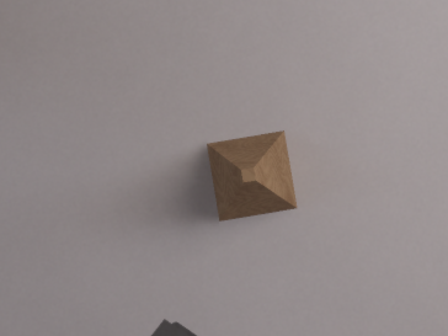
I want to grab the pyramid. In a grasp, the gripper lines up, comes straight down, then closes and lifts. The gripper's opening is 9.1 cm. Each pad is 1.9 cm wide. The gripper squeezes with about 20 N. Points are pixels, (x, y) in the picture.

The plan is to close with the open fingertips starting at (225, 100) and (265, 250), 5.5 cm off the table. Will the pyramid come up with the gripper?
Yes
